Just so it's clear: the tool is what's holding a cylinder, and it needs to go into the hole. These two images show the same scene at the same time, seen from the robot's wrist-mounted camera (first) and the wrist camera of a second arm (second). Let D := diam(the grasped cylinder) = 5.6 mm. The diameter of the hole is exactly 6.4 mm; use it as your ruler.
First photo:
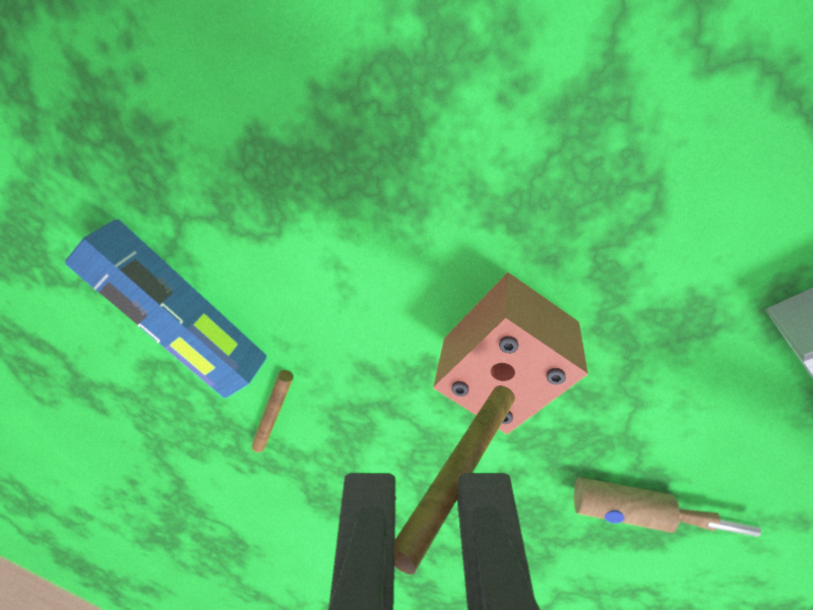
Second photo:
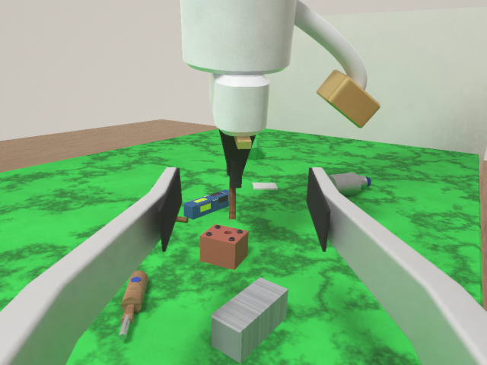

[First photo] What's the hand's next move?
Swing the cylinder's tail end 19 degrees right and 4 degrees farther from the camera, pivoting on its leading end. Move the cylinder 0.5 mm left and 3.2 mm farther from the camera. Then push it straight in.
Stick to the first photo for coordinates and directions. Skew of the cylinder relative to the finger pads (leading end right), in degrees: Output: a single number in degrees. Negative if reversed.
31
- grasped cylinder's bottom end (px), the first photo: [503, 395]
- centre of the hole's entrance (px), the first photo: [502, 372]
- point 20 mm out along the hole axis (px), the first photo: [499, 430]
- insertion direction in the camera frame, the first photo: [0.20, -0.55, 0.81]
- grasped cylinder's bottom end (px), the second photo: [232, 219]
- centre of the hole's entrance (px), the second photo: [228, 232]
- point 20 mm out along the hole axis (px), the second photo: [228, 209]
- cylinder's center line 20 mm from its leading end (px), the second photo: [232, 194]
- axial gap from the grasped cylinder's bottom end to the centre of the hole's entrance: 11.9 mm
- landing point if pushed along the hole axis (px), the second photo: [232, 232]
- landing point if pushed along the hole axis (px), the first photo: [505, 362]
